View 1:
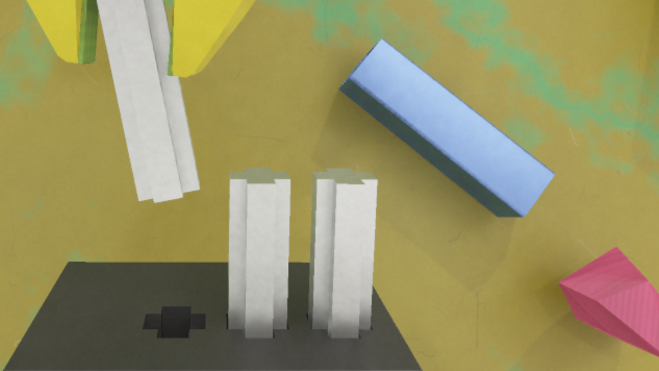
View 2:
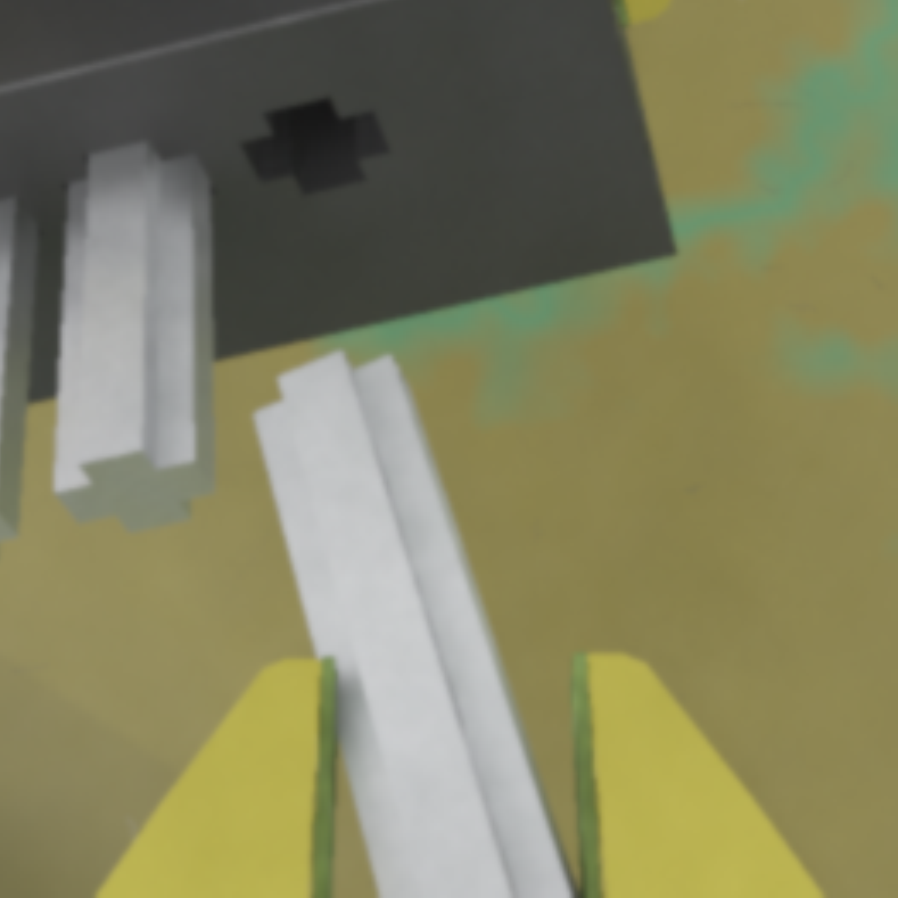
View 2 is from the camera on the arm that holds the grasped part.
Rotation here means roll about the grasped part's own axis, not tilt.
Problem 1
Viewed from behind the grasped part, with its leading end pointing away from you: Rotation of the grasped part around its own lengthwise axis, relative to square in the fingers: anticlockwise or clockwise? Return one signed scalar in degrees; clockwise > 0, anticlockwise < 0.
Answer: -15

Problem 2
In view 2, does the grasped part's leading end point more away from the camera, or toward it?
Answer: away
